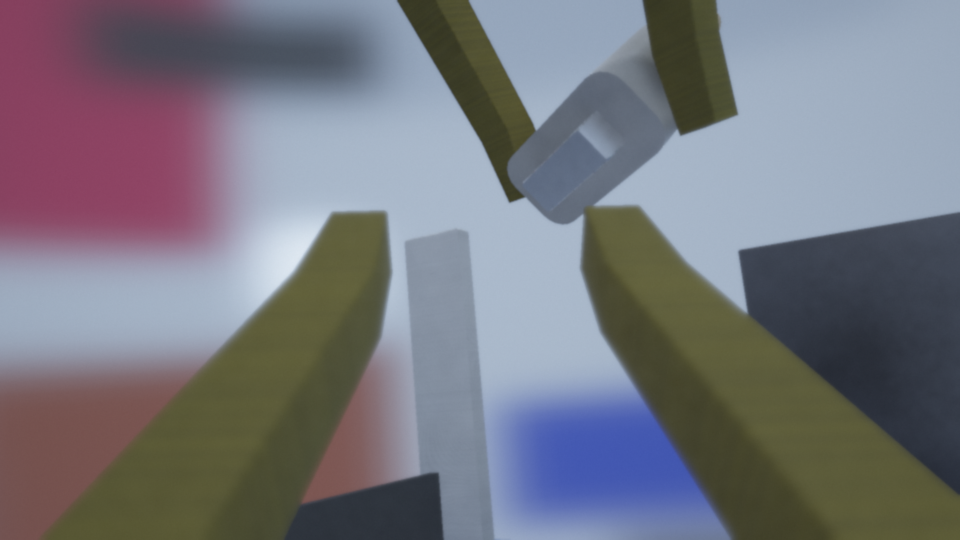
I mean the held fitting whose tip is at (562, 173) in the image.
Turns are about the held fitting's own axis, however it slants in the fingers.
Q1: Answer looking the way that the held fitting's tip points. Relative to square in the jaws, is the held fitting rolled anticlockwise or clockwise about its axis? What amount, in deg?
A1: 16 degrees clockwise

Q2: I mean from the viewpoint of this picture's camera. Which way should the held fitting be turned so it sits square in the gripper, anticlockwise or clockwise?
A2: Clockwise

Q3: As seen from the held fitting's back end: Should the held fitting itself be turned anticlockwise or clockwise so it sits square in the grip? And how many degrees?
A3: 16 degrees anticlockwise
